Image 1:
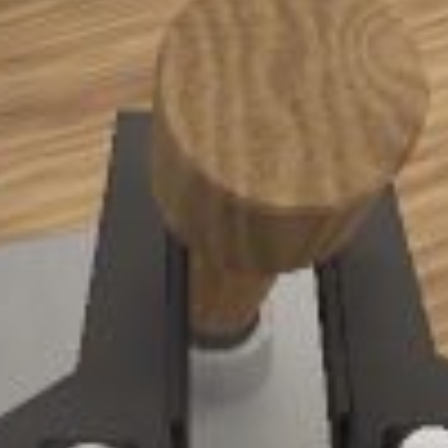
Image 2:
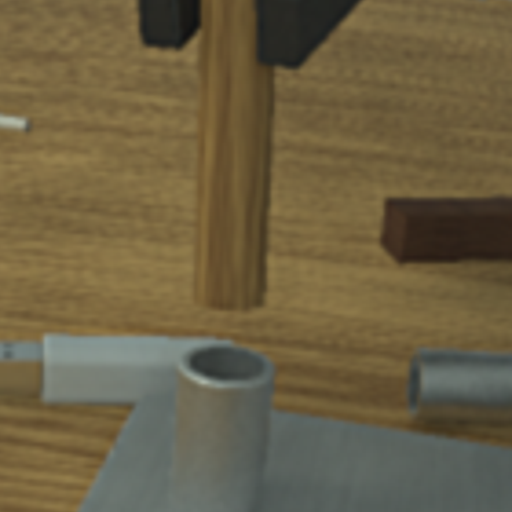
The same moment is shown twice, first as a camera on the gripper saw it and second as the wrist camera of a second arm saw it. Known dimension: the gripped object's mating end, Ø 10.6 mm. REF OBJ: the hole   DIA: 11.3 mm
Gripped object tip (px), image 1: (218, 293)
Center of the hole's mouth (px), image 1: (215, 312)
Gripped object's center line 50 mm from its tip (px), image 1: (255, 192)
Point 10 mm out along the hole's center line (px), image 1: (212, 288)
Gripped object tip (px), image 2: (229, 302)
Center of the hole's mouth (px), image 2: (227, 363)
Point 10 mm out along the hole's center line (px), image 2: (232, 301)
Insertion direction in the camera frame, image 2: [-0.03, 0.87, 0.50]
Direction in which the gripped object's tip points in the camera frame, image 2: [-0.01, 0.94, 0.35]
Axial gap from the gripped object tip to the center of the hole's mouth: 10 mm
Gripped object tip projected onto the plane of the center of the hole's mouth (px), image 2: (224, 361)
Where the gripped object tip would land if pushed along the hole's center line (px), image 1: (221, 315)

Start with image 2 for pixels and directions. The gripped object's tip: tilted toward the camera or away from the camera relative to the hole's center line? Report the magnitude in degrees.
Toward, 10°

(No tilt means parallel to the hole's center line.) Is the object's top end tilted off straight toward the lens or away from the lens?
Away from the lens, 10 degrees.

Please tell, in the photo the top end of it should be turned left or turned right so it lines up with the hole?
right

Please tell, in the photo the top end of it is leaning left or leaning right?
left

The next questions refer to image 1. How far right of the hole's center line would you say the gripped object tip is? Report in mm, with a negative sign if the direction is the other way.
1

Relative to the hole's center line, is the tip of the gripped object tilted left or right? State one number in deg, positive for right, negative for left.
-5

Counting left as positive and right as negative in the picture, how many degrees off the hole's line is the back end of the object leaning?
-5°
